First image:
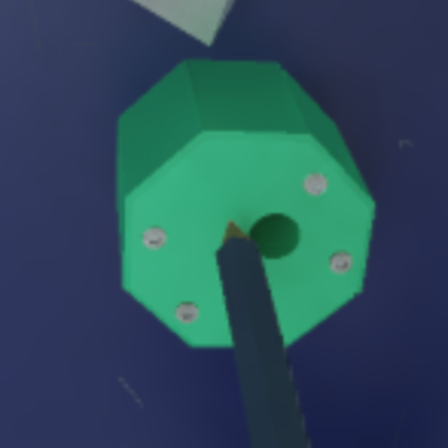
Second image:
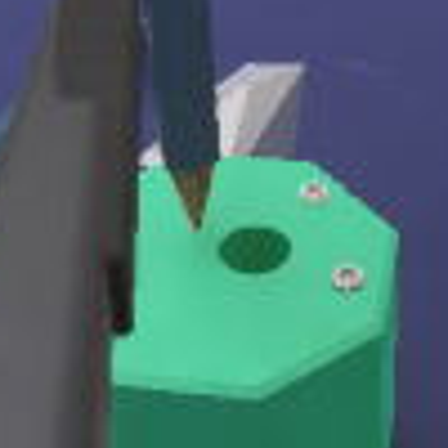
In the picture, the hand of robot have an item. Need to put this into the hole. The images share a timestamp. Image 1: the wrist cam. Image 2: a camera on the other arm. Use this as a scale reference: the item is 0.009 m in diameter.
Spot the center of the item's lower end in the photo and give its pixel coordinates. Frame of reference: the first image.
[230, 222]
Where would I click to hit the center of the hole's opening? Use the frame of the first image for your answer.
[274, 236]
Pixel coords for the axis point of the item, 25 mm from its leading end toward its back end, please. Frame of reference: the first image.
[245, 286]
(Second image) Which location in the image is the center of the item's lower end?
[197, 229]
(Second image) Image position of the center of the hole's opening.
[254, 249]
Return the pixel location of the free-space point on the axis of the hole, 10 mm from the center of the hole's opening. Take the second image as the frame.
[251, 195]
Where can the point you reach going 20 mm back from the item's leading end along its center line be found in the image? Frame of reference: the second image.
[186, 117]
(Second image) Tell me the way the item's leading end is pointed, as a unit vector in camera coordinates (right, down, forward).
[0.06, 0.85, 0.53]
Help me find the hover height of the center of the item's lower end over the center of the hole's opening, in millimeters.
0.2
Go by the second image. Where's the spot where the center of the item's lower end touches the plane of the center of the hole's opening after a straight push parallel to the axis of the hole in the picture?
[197, 230]
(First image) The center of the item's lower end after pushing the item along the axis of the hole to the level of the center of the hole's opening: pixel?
[230, 222]
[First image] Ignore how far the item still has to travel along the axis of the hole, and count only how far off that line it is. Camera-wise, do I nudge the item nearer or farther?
farther
